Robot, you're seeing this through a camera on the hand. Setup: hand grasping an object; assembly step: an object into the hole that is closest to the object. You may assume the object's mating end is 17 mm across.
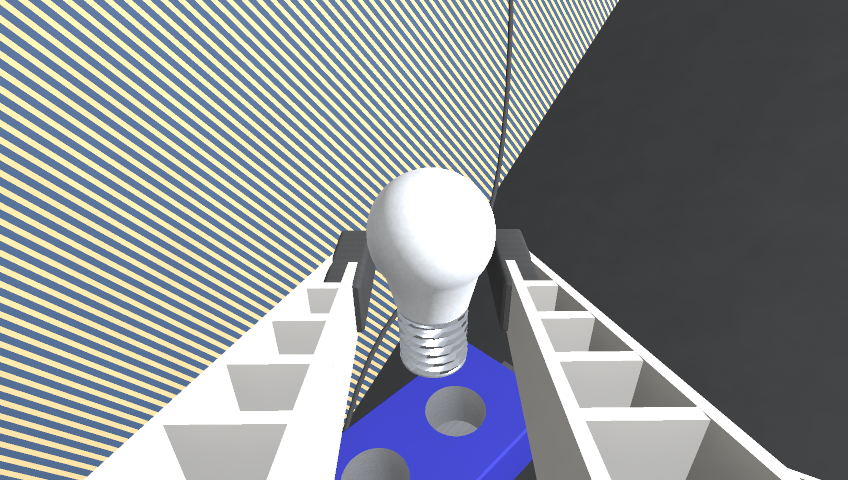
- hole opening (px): [455, 409]
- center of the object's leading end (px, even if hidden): [433, 355]
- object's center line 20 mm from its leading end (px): [432, 289]
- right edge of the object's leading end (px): [464, 354]
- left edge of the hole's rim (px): [425, 410]
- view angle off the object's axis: 47°
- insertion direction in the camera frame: [0.06, 0.85, 0.52]
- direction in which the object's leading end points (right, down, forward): [0.03, 0.87, 0.50]
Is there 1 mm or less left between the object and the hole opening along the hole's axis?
no
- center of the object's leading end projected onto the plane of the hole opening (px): [438, 434]
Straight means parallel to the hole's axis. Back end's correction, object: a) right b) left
b
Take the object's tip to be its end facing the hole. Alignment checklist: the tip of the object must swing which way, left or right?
right
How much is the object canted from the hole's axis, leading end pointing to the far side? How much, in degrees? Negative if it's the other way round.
-2
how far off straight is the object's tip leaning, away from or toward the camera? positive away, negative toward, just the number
-2°
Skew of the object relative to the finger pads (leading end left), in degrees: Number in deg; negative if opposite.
-1
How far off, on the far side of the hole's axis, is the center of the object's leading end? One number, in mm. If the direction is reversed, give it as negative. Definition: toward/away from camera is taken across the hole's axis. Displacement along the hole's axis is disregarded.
-8.2
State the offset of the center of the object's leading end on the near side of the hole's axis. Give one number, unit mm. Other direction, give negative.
8.2
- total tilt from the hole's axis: 2°
